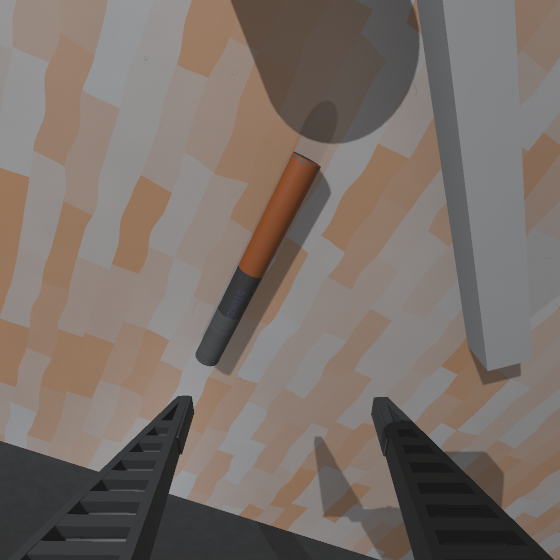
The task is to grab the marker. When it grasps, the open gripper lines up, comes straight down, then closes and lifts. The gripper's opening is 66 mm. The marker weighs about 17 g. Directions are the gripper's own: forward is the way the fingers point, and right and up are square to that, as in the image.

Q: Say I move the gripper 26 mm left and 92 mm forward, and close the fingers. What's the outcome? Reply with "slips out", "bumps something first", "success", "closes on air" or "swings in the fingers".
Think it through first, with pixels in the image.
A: Open fingertips: (187, 288) and (294, 289)
Their height above the table: 5 mm
Way in: clear.
The fingers overlap it by 11 mm from their tips.
Width at the pads: 21 mm
Once gripped, the pads press on it about 5° from head-on.
Weight: about 17 g
Center of mass: (250, 272), 15 mm horizontally from the middle of where it's gripped
The pads can hold that.
Answer: success
